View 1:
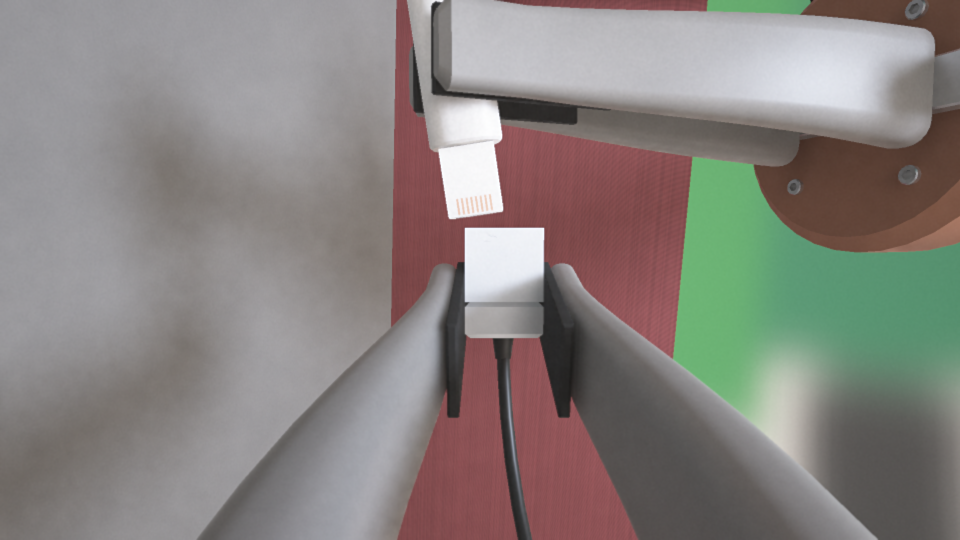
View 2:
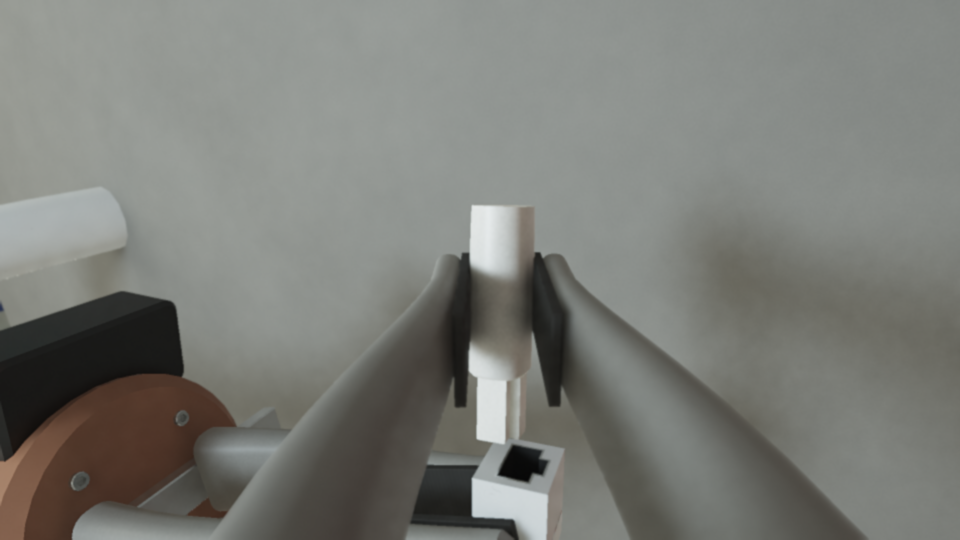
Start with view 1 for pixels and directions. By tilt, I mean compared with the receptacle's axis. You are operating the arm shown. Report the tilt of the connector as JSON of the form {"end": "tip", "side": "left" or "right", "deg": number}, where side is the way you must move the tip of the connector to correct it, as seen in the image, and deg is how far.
{"end": "tip", "side": "left", "deg": 8.4}

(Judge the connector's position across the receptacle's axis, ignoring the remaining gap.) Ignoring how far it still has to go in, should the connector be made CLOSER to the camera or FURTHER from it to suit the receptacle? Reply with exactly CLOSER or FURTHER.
FURTHER

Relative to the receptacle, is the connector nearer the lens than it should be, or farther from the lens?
Nearer

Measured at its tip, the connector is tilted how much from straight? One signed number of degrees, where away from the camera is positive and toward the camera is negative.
+1.9°

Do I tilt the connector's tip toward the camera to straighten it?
Yes.

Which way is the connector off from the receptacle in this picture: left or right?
left

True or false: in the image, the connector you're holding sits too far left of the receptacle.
True

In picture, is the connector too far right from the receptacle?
No
